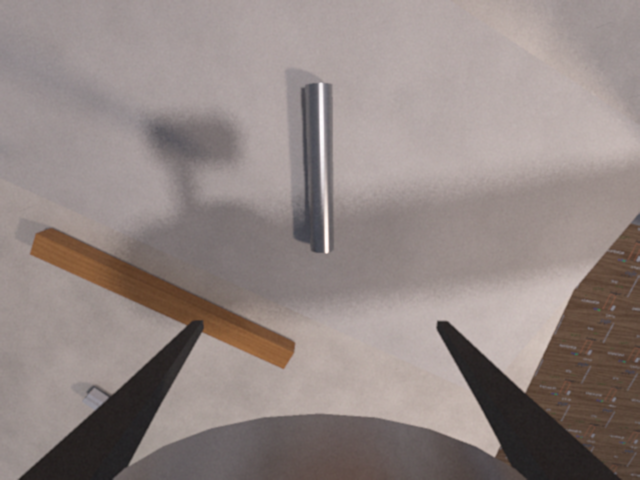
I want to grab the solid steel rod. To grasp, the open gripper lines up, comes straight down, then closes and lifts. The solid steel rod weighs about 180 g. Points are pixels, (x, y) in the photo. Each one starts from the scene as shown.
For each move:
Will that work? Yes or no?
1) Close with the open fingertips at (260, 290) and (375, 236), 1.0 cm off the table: No
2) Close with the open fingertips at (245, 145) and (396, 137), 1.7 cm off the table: No
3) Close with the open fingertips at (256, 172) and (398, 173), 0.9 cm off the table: Yes
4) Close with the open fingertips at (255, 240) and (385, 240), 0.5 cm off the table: Yes
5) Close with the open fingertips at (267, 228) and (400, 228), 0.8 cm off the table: Yes
